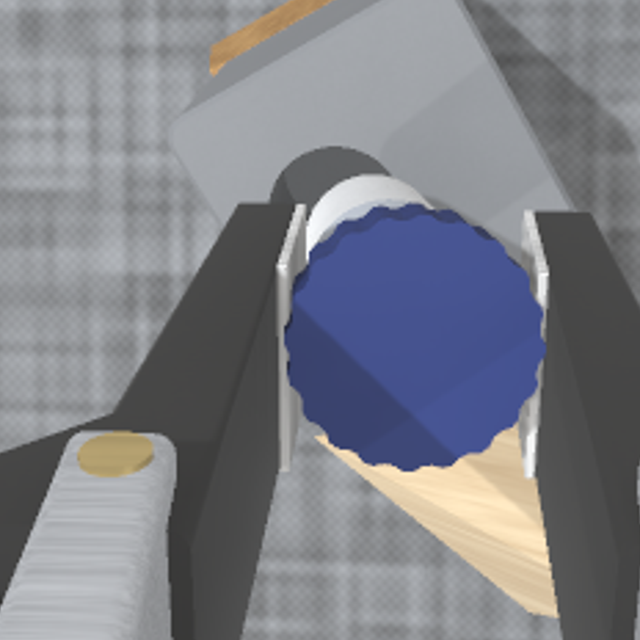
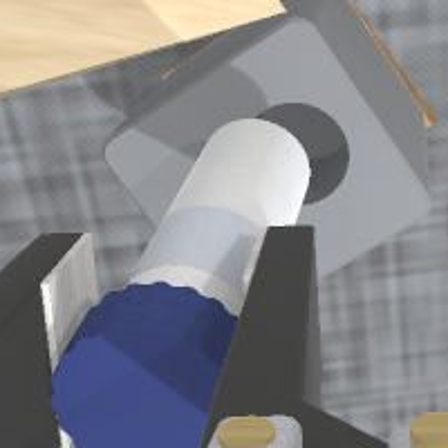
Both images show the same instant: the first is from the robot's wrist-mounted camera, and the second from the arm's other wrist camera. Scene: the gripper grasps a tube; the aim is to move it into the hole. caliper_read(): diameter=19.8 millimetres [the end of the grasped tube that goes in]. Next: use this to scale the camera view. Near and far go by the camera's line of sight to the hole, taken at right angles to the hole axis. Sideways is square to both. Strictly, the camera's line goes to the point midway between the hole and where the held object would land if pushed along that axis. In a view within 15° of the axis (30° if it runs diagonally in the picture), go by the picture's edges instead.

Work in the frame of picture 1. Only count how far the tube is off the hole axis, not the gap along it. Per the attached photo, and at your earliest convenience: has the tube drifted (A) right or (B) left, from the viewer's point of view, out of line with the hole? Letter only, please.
A

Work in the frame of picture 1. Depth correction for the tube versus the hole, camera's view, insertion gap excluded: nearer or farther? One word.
nearer

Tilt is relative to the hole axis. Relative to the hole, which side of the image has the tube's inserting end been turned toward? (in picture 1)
Left

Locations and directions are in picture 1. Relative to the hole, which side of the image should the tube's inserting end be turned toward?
Right

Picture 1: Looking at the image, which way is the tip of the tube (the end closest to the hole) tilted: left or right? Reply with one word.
left

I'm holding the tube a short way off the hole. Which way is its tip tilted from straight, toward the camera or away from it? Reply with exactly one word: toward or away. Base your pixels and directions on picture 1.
away
